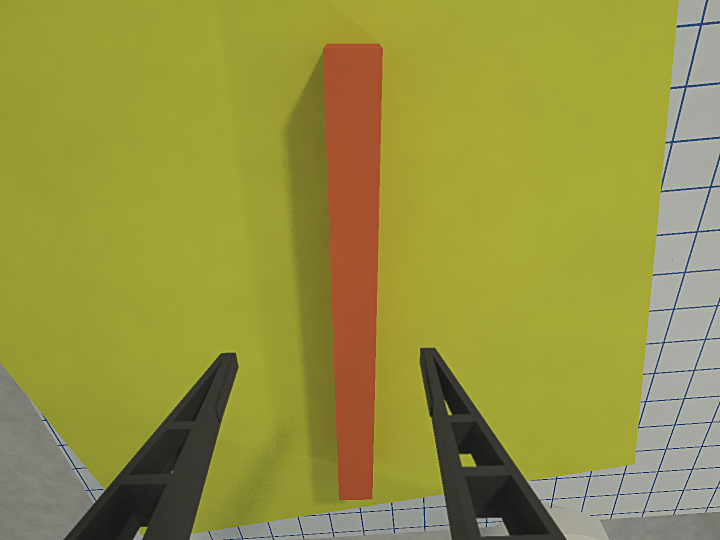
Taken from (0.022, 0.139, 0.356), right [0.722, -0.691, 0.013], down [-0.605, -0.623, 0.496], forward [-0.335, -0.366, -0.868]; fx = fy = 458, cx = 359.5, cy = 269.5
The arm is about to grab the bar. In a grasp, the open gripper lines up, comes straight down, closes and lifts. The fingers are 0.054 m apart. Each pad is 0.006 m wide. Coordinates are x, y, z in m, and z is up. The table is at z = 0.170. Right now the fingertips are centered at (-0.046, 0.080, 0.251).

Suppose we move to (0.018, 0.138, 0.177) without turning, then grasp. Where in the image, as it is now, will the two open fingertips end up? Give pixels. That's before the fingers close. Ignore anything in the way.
(268, 22) and (426, 18)

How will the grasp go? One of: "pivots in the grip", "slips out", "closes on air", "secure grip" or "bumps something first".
closes on air
